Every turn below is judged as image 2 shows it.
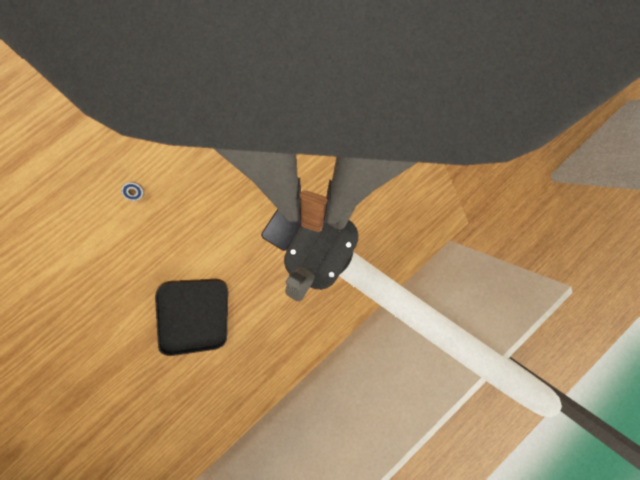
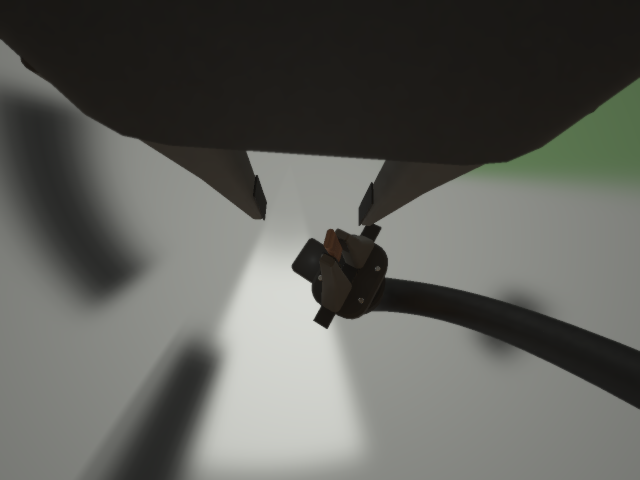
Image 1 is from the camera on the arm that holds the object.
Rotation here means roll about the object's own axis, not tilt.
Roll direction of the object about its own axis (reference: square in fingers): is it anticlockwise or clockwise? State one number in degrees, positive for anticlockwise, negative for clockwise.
15

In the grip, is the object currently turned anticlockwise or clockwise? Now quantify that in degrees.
15° anticlockwise
